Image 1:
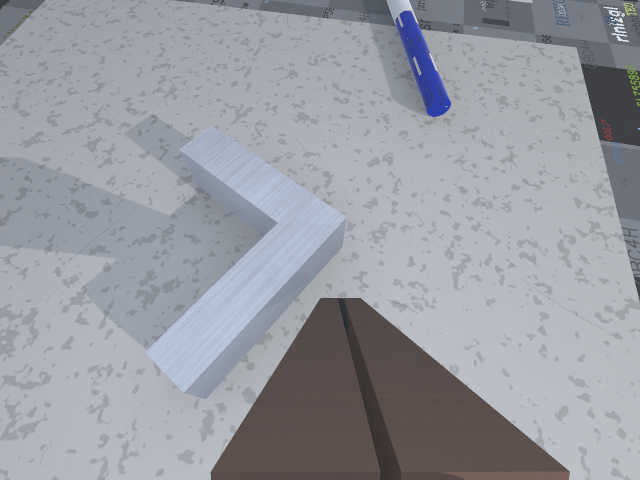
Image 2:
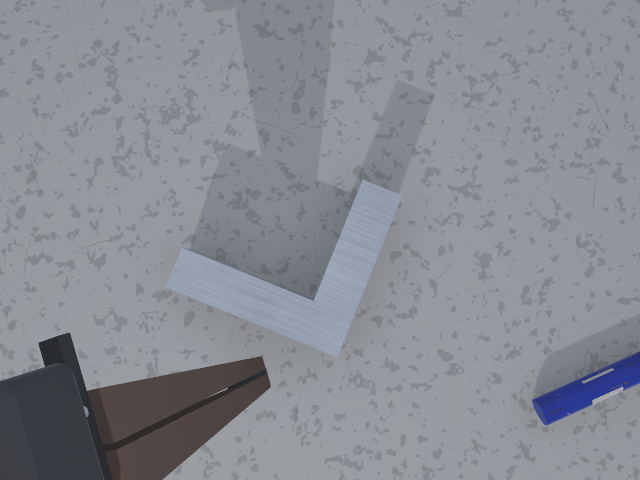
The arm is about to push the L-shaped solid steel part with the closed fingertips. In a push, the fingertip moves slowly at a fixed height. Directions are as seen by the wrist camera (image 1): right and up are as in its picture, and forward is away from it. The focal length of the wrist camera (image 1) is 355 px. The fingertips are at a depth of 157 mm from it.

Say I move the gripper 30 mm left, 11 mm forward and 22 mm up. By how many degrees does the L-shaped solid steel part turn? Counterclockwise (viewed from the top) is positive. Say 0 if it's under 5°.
0
